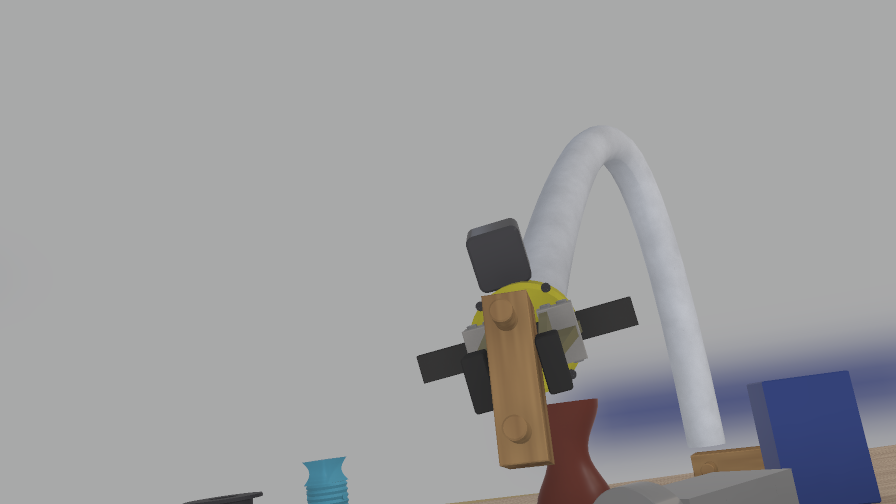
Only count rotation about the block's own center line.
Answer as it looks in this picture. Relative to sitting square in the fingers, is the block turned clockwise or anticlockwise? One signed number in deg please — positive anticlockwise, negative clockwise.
-7.9

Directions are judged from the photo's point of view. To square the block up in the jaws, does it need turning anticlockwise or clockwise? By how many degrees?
Anticlockwise, 7.9 deg
